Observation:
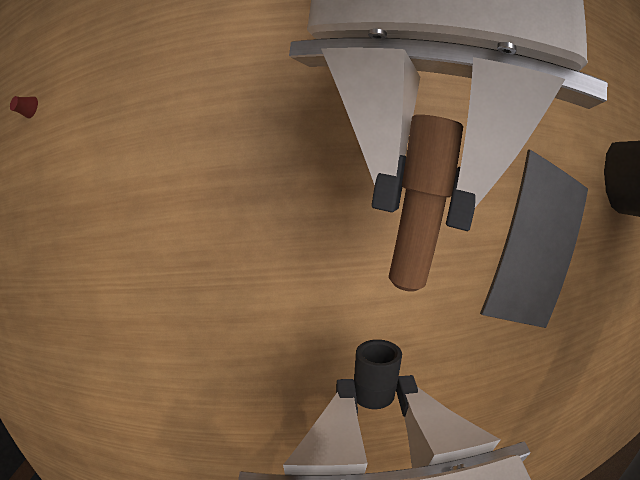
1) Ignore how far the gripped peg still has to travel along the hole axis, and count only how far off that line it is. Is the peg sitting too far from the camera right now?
No
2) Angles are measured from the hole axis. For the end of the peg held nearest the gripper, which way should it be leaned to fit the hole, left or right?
left
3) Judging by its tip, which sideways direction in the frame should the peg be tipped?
Right
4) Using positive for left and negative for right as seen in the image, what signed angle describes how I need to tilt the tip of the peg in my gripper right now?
-8°
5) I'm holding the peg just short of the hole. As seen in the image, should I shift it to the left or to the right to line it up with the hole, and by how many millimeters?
To the left, 6.6 mm
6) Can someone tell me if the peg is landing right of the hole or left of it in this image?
It's landing right of it.
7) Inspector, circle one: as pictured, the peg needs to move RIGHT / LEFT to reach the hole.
Left
